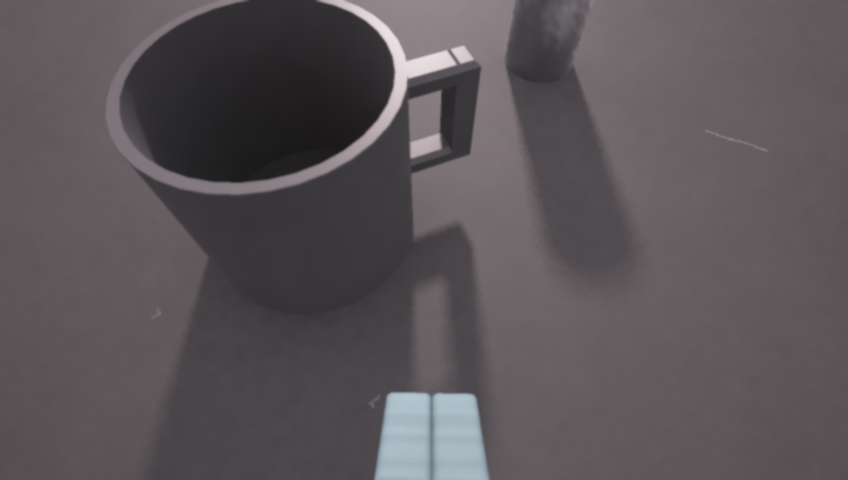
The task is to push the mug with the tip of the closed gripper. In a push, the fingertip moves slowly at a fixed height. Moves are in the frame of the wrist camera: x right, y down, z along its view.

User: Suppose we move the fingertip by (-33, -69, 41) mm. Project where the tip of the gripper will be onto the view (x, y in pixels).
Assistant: (320, 159)

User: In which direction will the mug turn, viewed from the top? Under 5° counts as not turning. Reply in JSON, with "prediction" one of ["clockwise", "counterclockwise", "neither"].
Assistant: {"prediction": "neither"}

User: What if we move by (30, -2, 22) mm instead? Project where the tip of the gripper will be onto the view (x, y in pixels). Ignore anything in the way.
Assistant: (543, 397)

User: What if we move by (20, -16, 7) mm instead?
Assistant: (516, 359)

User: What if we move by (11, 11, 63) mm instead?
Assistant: (459, 394)

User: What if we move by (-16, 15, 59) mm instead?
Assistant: (380, 412)
